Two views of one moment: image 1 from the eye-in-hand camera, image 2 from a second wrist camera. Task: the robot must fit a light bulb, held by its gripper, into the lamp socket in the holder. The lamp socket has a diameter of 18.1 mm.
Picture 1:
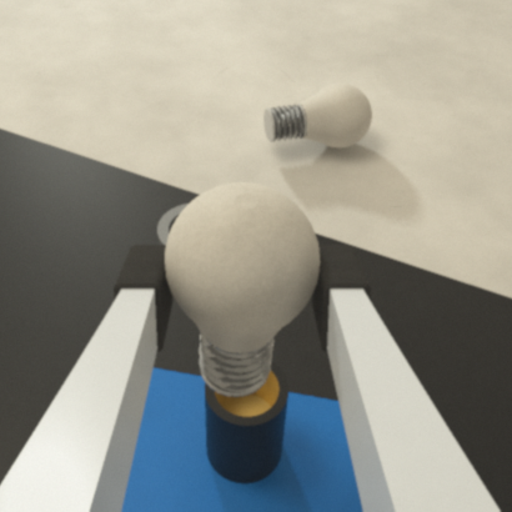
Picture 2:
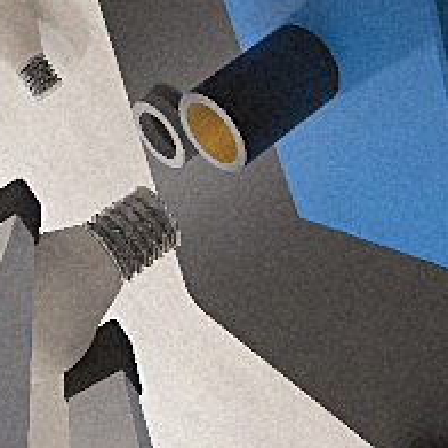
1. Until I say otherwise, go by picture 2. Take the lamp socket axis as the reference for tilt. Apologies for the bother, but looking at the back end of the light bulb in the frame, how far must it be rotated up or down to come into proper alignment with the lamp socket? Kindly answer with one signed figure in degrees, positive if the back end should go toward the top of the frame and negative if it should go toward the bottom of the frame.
-2°
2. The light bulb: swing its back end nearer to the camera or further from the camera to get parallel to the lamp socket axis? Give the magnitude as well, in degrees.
0 deg
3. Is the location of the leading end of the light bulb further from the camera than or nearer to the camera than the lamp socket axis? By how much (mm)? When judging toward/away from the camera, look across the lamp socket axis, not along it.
nearer, 12 mm
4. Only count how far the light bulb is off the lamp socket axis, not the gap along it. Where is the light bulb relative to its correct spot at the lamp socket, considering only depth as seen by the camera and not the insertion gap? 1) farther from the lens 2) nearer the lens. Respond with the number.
2
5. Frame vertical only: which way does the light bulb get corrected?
Toward the top
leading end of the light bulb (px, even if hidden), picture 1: (234, 368)
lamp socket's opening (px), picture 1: (246, 387)
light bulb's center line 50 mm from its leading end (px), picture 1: (245, 208)
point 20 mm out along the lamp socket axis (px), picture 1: (248, 343)
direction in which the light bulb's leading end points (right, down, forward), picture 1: [-0.05, 0.75, 0.66]
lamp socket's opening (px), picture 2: (210, 133)
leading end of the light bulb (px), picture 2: (158, 215)
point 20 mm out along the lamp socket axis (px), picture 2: (151, 177)
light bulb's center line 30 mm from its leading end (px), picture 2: (50, 291)
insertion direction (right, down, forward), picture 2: [0.79, -0.57, 0.22]
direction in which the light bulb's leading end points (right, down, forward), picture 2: [0.81, -0.55, 0.21]
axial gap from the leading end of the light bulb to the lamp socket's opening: 29 mm
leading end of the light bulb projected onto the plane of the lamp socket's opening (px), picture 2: (250, 145)
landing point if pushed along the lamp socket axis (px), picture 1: (233, 431)
